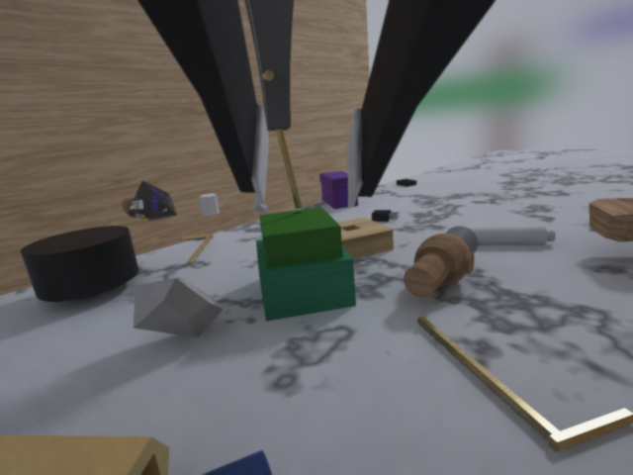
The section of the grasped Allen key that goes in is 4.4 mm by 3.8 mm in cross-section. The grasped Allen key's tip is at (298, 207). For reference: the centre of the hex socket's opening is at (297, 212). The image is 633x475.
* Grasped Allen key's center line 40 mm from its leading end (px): (281, 139)
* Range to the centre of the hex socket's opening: 21.5 cm
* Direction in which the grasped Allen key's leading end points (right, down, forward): [0.21, 0.89, 0.41]
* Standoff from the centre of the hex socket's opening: 3.2 mm
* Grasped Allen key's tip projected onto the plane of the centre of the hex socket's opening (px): (299, 213)
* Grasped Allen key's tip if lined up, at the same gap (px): (296, 207)
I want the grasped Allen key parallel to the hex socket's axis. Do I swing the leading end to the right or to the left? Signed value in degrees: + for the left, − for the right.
8
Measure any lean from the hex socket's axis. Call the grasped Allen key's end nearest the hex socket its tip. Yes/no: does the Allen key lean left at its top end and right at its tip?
yes
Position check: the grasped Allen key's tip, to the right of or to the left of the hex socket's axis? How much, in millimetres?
Right, 1.1 mm
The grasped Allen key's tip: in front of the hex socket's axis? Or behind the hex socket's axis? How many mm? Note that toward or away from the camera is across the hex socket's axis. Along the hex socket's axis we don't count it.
Hard to tell from this view: somewhere between 4.0 mm in front and 8.0 mm behind. A closer look or another angle would help.
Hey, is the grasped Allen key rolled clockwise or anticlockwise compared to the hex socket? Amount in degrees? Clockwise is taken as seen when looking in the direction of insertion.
Can't tell exactly from this view: somewhere between 34 degrees clockwise and 28 degrees anticlockwise. A closer look or another angle would help.
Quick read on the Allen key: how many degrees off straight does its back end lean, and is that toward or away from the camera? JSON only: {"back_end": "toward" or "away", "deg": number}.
{"back_end": "toward", "deg": 7}
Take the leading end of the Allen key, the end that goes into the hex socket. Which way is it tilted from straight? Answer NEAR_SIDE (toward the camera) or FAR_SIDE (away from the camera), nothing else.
FAR_SIDE
